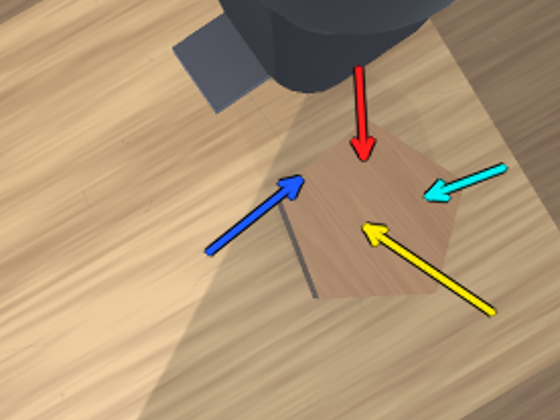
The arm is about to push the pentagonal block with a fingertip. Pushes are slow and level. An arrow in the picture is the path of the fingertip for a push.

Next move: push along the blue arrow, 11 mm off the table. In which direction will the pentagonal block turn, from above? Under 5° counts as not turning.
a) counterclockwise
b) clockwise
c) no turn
b

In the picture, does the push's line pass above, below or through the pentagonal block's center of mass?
Above it

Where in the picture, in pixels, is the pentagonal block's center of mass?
(367, 219)

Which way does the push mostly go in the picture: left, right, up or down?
right

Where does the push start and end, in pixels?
From (209, 251) to (299, 180)
